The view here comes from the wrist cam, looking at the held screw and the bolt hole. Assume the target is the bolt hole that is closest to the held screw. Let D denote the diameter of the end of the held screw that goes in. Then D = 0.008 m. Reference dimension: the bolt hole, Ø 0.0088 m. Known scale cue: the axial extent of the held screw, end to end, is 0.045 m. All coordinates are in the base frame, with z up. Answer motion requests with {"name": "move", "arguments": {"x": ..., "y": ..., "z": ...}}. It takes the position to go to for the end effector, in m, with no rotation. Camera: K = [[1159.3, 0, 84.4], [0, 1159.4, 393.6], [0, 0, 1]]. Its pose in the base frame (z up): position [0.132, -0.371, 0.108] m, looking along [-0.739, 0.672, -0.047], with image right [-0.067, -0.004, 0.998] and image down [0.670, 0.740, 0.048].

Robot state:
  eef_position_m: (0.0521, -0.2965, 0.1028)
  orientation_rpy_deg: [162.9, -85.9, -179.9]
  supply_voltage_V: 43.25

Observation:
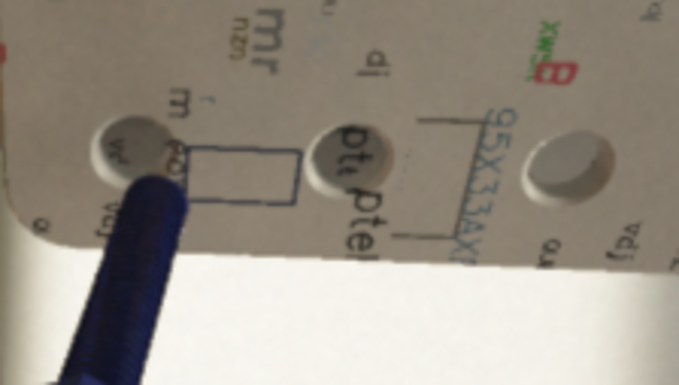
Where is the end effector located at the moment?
(0.0521, -0.2965, 0.1028)
